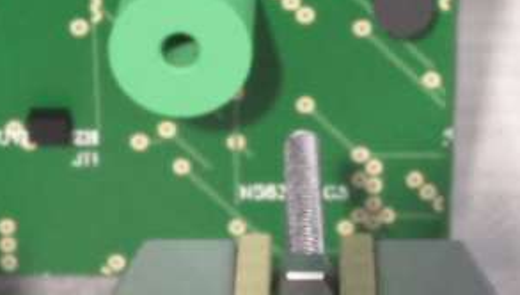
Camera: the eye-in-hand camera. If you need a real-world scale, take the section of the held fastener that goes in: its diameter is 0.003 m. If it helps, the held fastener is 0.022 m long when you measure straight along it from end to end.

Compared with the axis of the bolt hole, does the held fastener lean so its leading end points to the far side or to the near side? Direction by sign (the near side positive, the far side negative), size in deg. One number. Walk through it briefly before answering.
If it were straight, the held fastener would be seen about 28° from end-on
It's seen about 30° from end-on
Its tail end leans 30 - 28 = 2° to the far side, so its leading end points to the near side
Final answer: 2

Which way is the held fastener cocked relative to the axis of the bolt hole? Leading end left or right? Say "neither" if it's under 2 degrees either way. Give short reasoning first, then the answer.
Leading end at [302, 145]
20 mm back along its center line: [305, 286]
If it were straight, that would be at [302, 280]
The difference has a component of 3.5 px right
At about 13.96 px/mm, that's 3.5 / 13.96 = 0.3 mm
Its tail end leans asin(0.3 / 20) = 1° that way, so its leading end points left
Final answer: neither

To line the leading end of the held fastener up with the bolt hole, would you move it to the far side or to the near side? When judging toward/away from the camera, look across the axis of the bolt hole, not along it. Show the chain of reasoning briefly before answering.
Leading end at [302, 145], bolt hole at [180, 52]
Gap along the axis ≈ 10.9 mm
Pushed straight in, it lands at [302, 87]
Its miss has a component of 24.3 px to the far side
Scale that way ≈ 10.15 px/mm
Offset = 24.3 / 10.15 = 2.4 mm
Final answer: near side
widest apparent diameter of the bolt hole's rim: 39 px
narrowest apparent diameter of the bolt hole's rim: 35 px
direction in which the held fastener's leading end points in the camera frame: [-0.01, -0.33, 0.94]
